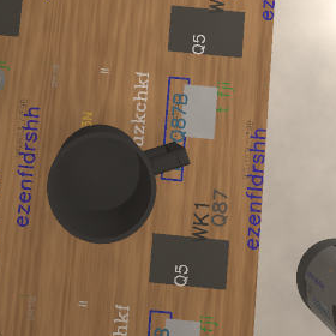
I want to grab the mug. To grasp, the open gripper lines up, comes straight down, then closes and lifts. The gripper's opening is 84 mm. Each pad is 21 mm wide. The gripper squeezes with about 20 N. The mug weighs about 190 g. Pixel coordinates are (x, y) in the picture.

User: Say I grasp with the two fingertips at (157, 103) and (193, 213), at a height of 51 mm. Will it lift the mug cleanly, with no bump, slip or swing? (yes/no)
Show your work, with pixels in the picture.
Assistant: Way in: clear.
The fingers overlap it by 18 mm from their tips.
Width at the pads: 11 mm
Once gripped, the pads press on it head-on.
Weight: about 190 g
Center of mass: (107, 173), 52 mm horizontally from the middle of where it's gripped
The pads can hold that.
Answer: yes
